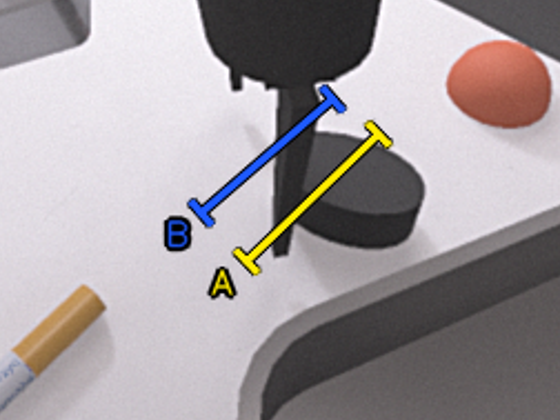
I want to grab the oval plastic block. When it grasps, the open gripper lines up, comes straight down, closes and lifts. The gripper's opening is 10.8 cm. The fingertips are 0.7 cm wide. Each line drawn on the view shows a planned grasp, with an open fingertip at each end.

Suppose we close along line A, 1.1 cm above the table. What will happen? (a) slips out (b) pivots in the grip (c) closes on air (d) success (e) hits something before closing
d
